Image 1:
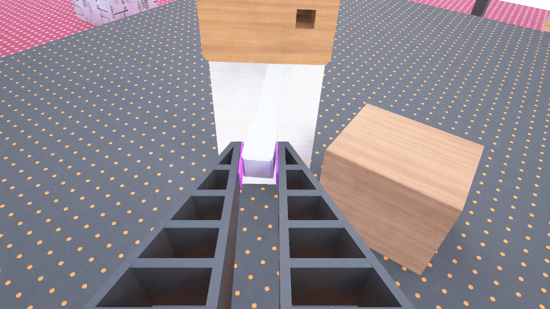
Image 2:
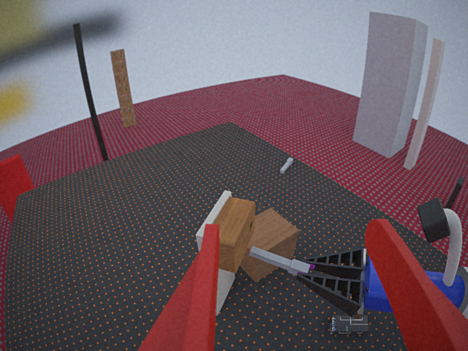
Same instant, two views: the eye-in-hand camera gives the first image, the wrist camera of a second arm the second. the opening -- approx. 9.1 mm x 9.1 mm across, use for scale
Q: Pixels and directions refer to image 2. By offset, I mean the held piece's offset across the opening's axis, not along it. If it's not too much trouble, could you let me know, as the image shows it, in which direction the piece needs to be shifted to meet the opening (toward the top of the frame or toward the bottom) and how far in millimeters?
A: Toward the top of the frame, 26.3 mm
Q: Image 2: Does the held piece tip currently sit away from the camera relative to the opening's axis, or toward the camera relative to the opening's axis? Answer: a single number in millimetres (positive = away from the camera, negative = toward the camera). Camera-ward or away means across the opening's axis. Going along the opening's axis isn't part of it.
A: +11.0
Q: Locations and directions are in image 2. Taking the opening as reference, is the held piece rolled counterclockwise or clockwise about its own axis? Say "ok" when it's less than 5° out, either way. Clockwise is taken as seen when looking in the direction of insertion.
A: ok
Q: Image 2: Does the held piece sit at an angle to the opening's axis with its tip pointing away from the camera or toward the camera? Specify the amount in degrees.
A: away, 1°
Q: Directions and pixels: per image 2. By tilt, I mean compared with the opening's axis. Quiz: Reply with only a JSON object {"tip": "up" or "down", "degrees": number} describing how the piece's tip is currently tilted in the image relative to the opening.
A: {"tip": "up", "degrees": 7}
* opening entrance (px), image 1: (305, 19)
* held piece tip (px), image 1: (276, 71)
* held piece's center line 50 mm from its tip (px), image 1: (263, 137)
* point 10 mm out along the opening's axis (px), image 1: (307, 27)
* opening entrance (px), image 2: (250, 226)
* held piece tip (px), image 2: (251, 250)
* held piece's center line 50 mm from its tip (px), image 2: (292, 266)
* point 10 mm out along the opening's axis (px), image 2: (259, 228)
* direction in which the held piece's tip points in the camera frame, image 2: [-0.89, -0.29, 0.34]
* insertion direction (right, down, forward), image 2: [-0.94, -0.18, 0.30]
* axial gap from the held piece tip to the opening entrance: 5.2 mm
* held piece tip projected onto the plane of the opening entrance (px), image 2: (246, 249)
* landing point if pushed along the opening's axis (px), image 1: (276, 67)
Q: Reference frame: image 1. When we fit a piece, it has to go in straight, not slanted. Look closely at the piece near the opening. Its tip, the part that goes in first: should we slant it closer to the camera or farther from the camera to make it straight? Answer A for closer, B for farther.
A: B
